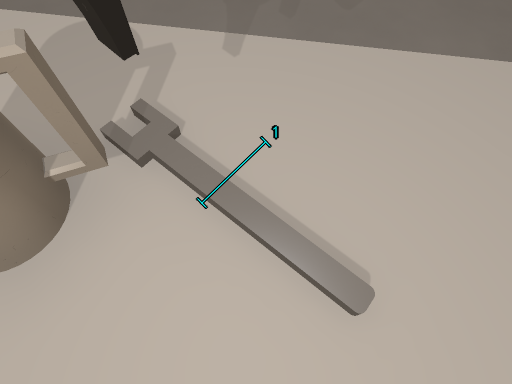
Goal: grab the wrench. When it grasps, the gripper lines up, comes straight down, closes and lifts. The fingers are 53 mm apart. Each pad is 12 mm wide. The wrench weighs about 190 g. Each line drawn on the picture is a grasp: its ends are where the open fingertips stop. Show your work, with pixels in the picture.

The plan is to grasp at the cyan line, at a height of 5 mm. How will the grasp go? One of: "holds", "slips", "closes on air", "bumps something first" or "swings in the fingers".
Open fingertips: (201, 203) and (265, 141)
Way in: clear.
The fingers overlap it by 3 mm from their tips.
Width at the pads: 14 mm
Once gripped, the pads press on it head-on.
Weight: about 190 g
Center of mass: (217, 190), 1 mm horizontally from the middle of where it's gripped
The pads can hold that.
Answer: holds
